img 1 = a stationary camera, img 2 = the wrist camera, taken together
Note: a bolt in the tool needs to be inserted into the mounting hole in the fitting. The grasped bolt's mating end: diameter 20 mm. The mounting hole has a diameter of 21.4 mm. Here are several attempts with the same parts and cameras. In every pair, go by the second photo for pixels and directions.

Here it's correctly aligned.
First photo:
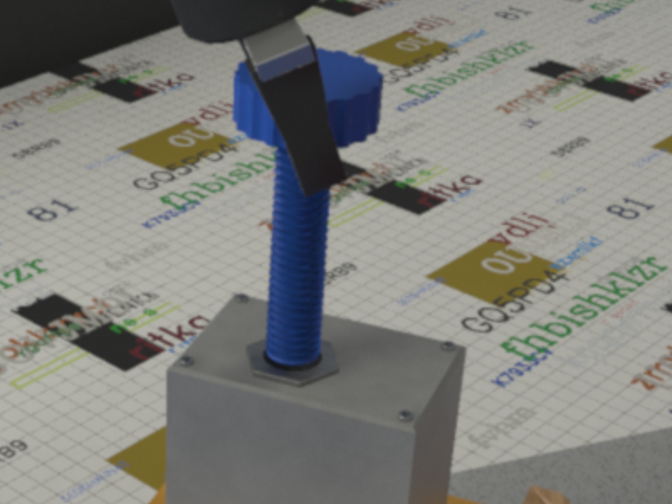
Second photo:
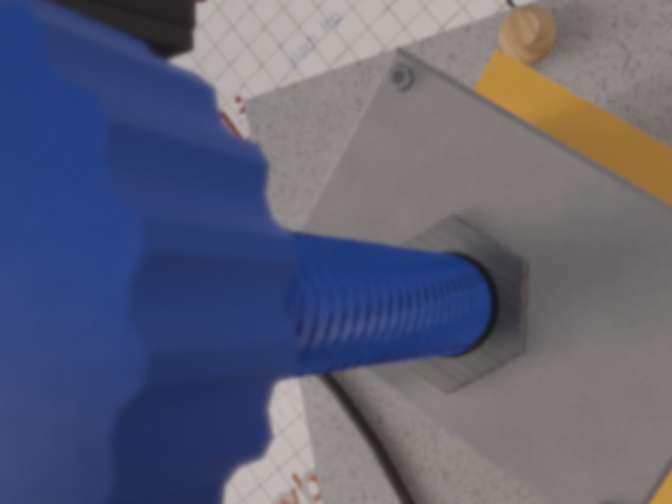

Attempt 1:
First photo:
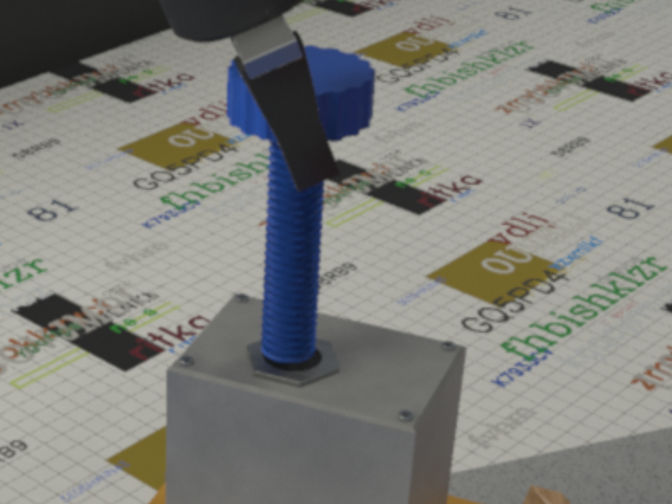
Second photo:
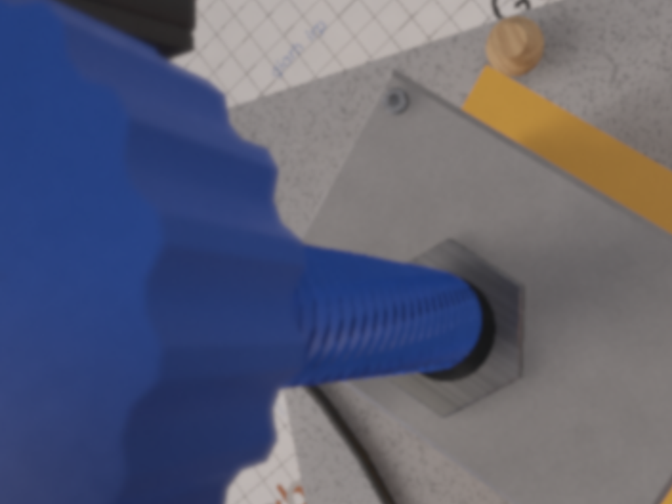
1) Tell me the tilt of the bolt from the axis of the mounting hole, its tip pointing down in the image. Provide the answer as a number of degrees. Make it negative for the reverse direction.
+1.8
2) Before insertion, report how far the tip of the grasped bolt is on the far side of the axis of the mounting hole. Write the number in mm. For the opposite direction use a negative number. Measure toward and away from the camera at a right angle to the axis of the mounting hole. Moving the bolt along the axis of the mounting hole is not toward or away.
+1.2
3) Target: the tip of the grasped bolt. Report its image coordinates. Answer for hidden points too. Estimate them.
(435, 319)
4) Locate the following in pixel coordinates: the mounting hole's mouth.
(444, 328)
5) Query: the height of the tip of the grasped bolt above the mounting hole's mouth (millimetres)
1.4 mm

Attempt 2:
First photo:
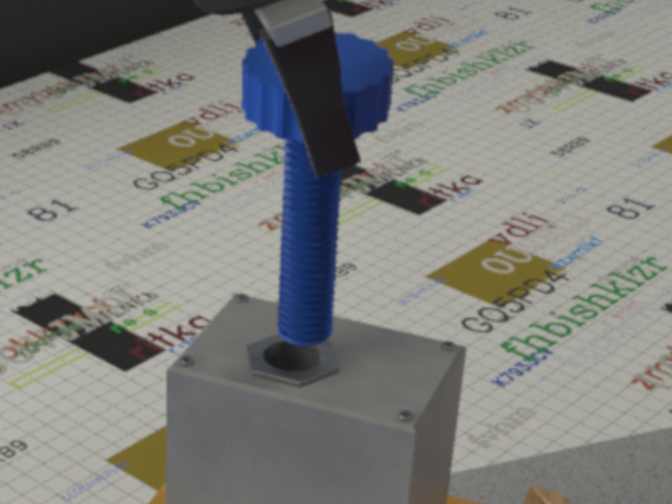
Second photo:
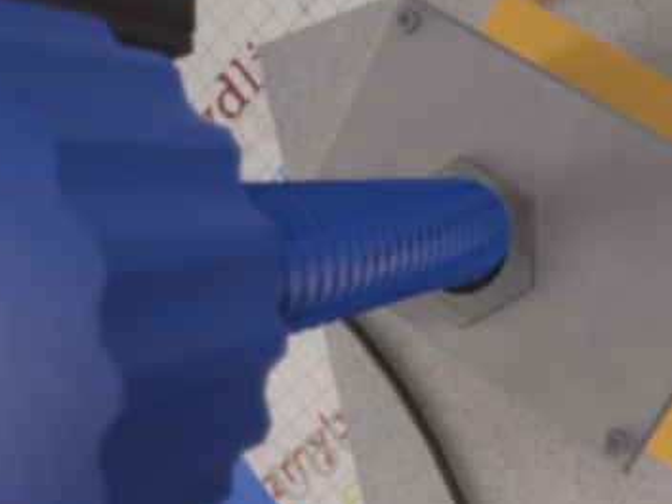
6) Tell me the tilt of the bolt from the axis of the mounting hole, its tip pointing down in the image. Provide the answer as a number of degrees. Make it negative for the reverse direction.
-4.6
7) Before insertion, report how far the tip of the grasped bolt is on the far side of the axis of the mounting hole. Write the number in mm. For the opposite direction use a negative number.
-4.4
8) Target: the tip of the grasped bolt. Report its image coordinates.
(464, 229)
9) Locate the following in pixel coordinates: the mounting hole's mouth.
(459, 243)
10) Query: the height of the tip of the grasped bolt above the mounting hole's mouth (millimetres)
8.2 mm

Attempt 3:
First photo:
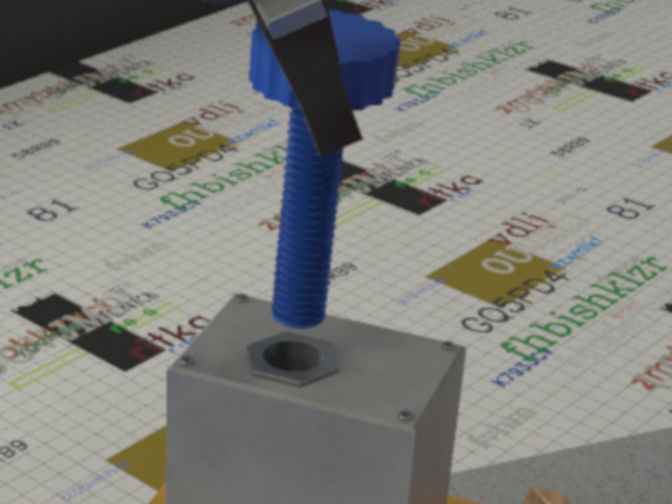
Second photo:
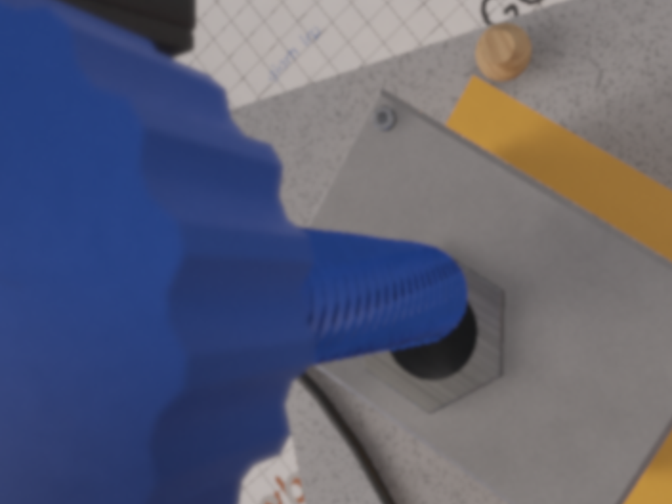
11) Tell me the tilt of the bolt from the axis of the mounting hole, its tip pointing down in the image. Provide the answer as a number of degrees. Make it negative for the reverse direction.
-0.9
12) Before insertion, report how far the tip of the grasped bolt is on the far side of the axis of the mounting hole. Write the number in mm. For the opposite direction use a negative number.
-3.4
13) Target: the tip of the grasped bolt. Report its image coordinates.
(422, 293)
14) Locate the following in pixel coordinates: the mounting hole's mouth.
(430, 331)
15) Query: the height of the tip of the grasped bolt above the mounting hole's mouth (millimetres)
11.8 mm
